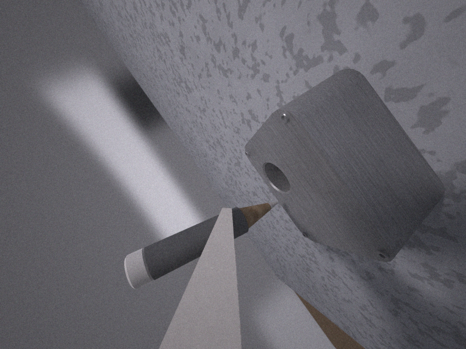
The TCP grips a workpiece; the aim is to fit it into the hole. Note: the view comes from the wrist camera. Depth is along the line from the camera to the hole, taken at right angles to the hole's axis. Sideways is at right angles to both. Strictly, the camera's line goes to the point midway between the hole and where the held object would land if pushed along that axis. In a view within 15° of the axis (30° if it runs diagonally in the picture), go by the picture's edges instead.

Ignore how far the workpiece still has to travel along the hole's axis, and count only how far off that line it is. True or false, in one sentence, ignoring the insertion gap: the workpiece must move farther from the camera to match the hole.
False, it must not move farther from the camera.

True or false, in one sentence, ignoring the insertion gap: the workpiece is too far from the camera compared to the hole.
True, it is too far from the camera.

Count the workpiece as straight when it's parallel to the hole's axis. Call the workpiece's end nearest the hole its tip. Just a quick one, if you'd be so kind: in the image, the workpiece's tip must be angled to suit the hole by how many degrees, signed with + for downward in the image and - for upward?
-12°

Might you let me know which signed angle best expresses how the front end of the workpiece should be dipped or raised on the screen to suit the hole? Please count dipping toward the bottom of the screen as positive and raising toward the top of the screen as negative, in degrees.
-12°

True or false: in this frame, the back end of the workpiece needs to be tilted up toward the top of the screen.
False

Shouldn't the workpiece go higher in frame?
Yes

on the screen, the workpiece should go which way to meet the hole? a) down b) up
b

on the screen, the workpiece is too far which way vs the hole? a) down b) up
a

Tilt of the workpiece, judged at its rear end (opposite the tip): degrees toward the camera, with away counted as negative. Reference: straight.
9°

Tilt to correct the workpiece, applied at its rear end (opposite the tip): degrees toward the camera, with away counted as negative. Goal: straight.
-9°

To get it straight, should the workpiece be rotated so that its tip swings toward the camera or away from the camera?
Toward the camera
